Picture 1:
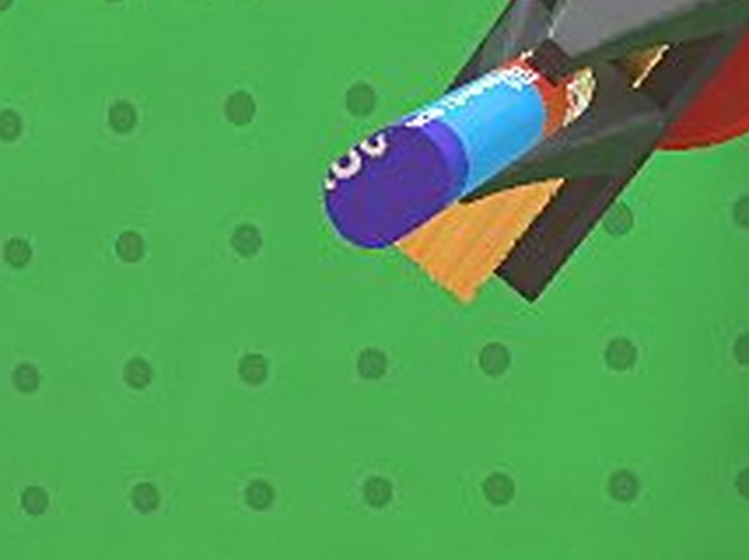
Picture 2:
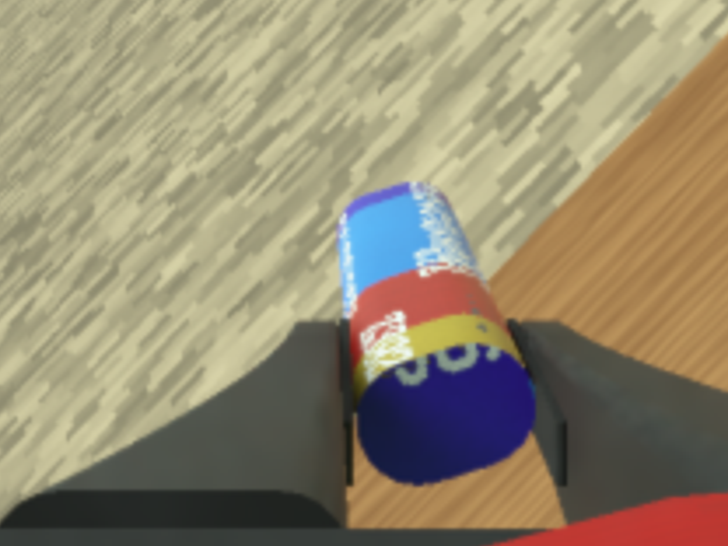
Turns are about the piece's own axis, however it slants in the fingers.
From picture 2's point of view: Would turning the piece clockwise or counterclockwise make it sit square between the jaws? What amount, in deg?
17° clockwise
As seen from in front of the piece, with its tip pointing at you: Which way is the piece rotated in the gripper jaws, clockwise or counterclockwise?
clockwise
